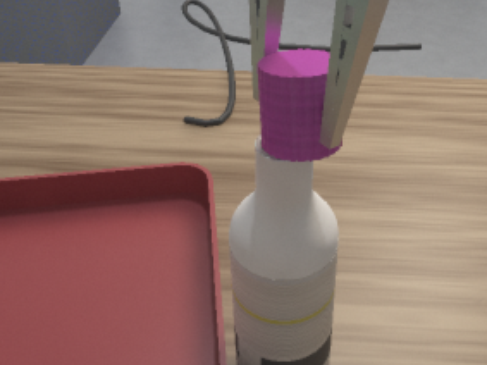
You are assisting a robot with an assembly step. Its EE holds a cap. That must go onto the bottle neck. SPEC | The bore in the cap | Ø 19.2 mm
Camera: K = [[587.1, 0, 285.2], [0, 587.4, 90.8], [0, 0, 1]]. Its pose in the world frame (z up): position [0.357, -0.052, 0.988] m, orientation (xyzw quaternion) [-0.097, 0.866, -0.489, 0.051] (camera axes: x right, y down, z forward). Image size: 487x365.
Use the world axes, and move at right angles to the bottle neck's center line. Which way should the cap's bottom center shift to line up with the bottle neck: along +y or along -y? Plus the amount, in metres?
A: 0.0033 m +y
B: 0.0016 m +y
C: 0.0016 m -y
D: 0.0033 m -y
C
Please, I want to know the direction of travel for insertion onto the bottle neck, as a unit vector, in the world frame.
[0.00, 0.00, -1.00]
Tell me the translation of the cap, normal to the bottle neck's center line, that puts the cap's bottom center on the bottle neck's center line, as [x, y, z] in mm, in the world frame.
[5.8, -1.6, 0.0]
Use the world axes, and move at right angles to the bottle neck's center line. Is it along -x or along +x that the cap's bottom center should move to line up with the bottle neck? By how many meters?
0.0058 m +x
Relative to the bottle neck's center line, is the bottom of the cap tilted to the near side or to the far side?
near side
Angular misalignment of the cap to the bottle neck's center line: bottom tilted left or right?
right
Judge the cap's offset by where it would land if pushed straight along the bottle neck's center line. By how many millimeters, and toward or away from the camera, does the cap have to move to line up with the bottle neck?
2.7 mm away from the camera.
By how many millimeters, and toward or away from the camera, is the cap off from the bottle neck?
2.7 mm toward the camera.
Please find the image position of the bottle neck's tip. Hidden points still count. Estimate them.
(284, 142)
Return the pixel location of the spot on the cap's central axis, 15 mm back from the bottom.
(300, 96)
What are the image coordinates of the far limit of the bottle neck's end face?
(285, 125)
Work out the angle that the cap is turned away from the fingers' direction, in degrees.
9
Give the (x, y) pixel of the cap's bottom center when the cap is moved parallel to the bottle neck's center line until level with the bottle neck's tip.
(301, 148)
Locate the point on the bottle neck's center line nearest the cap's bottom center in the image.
(284, 136)
